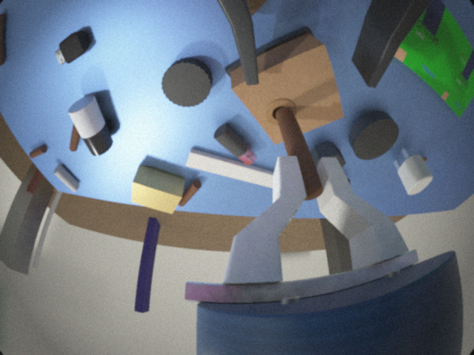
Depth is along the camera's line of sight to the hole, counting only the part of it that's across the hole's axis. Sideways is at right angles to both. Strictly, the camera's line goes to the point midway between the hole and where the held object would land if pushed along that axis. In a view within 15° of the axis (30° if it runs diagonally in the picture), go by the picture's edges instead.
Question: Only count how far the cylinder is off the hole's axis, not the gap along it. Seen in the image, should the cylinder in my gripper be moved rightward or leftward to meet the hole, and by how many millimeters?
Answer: Leftward, 1.8 mm
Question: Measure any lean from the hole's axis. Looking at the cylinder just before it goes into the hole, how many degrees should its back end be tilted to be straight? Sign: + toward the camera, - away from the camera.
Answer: -7°
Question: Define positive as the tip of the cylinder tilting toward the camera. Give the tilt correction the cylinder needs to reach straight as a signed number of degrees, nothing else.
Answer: 7
